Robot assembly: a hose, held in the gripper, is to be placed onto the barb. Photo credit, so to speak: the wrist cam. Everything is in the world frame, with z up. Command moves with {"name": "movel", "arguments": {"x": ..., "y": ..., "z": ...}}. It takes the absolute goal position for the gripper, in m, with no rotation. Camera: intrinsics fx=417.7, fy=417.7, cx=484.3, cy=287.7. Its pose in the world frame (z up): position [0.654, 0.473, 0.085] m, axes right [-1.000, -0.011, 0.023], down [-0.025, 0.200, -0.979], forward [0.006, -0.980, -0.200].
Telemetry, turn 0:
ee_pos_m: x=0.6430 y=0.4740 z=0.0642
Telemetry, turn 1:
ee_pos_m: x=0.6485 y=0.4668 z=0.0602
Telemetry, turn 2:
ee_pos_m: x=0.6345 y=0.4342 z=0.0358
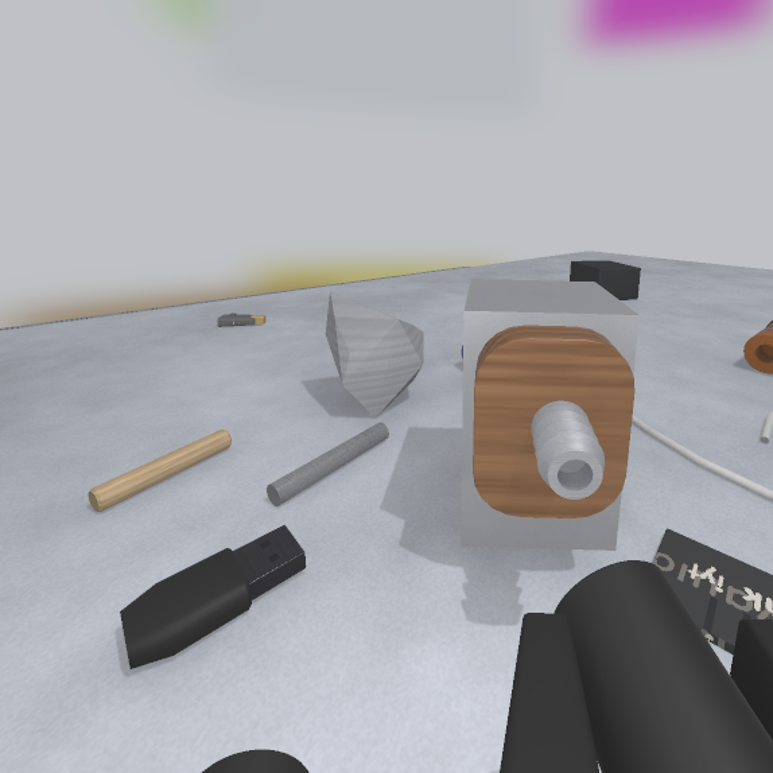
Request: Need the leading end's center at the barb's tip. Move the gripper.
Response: {"name": "movel", "arguments": {"x": 0.6343, "y": 0.4123, "z": 0.0379}}

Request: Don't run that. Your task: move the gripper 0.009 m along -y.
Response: {"name": "movel", "arguments": {"x": 0.6345, "y": 0.4252, "z": 0.0358}}
